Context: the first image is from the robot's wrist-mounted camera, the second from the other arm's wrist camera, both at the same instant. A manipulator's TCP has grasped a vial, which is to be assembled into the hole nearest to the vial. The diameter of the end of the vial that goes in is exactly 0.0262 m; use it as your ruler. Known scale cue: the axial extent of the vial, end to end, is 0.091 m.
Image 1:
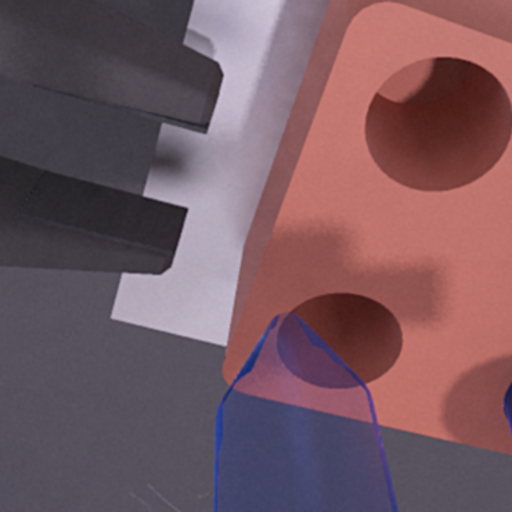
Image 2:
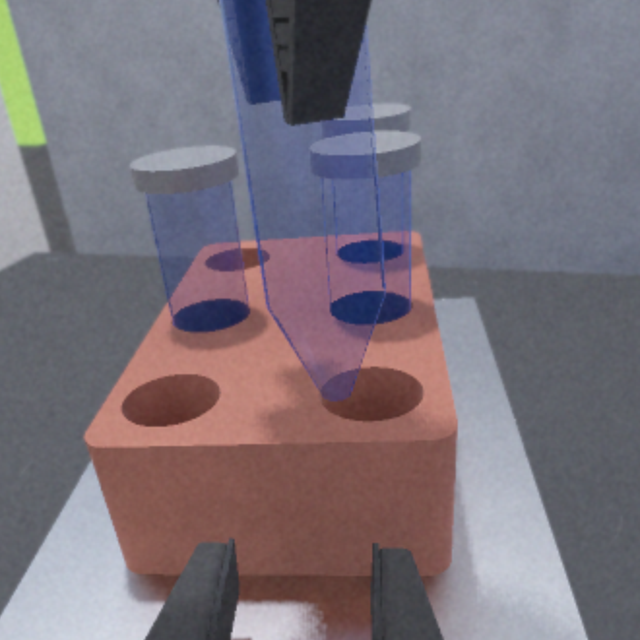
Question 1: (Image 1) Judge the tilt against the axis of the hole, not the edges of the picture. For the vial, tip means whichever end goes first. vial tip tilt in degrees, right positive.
-6.5
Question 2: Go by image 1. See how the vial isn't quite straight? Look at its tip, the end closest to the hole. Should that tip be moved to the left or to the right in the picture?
Right
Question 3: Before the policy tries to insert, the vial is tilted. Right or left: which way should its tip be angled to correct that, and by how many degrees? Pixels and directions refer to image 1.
Right, 6.5 degrees
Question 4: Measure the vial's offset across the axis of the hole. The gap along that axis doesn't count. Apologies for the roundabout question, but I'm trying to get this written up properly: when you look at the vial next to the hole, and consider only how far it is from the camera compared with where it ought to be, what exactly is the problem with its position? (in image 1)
It's too close to the camera
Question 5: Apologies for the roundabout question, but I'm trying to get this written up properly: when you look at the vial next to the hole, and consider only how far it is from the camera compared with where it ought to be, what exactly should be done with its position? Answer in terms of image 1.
Move it farther from the camera
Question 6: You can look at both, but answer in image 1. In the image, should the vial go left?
No
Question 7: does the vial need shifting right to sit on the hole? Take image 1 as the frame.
yes
